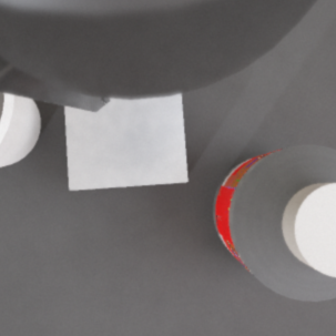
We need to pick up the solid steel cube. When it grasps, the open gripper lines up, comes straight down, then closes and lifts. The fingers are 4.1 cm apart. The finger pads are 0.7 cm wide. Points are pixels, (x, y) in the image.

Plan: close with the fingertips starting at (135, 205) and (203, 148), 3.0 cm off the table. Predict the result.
It slips out as the fingers close.
